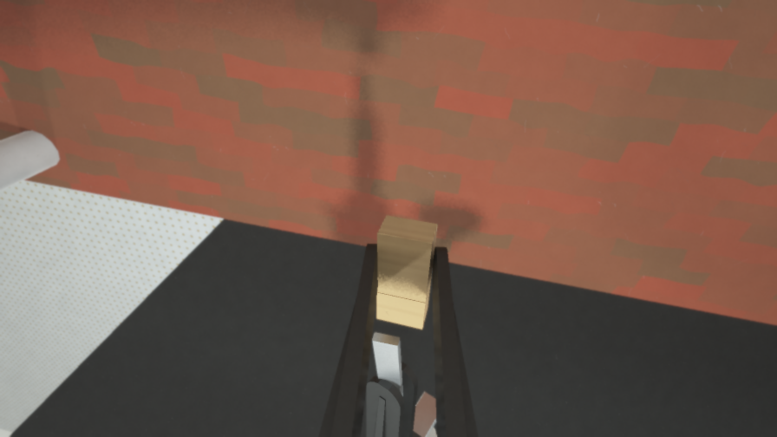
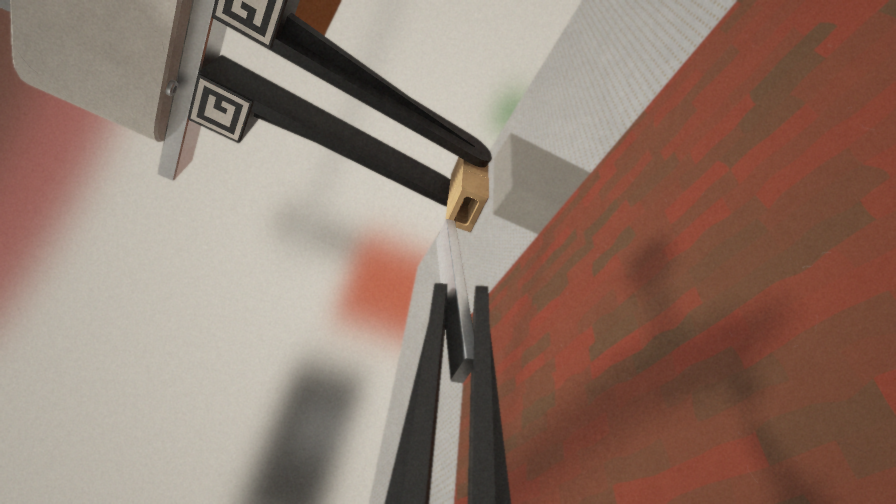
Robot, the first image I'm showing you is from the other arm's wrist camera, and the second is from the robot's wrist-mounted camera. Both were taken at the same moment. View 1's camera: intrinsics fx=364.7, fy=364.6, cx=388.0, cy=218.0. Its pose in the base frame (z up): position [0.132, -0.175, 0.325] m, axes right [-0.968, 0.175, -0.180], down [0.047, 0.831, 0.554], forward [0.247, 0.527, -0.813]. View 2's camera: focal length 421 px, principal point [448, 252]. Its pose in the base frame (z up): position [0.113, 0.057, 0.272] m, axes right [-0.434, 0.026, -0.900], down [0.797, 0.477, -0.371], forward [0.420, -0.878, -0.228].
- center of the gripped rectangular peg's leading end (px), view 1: [385, 338]
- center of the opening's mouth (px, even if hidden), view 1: [402, 313]
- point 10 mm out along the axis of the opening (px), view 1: [401, 332]
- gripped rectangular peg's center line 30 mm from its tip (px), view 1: [390, 377]
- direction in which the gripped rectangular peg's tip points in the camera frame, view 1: [-0.05, -0.75, -0.66]
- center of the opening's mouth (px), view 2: [466, 211]
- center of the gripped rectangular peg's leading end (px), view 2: [445, 231]
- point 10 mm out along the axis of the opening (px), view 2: [465, 228]
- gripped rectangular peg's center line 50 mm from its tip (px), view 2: [461, 354]
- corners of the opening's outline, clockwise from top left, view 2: [465, 196], [478, 201], [466, 225], [454, 221]
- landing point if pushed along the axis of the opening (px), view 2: [447, 216]
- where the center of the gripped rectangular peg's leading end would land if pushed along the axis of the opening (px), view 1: [386, 322]
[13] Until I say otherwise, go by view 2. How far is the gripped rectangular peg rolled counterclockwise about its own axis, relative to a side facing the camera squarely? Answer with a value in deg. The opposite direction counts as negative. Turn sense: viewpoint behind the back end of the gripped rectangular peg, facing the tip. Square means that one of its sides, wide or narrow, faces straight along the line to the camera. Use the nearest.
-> -27
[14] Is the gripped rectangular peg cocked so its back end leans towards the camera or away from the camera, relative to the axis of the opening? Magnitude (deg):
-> 0°
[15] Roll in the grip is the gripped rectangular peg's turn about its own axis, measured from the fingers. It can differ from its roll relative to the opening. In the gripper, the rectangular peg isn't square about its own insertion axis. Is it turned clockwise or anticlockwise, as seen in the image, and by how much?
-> clockwise, 20°
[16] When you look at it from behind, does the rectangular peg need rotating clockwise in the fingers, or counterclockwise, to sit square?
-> counterclockwise
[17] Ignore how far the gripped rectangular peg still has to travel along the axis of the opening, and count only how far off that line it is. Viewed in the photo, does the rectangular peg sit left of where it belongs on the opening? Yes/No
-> Yes
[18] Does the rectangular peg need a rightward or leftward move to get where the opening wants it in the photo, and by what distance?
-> Rightward, 6.4 mm
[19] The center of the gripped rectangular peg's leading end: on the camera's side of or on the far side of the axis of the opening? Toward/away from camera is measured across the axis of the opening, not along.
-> far side
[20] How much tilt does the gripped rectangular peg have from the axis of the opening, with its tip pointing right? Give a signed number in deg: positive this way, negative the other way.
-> -9
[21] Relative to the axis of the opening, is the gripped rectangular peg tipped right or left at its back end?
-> right
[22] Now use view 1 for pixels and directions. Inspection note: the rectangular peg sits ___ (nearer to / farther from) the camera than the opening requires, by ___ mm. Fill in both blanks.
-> Nearer to, 4.3 mm
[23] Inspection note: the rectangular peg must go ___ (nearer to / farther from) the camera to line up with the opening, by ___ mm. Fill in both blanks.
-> Farther from, 4.3 mm
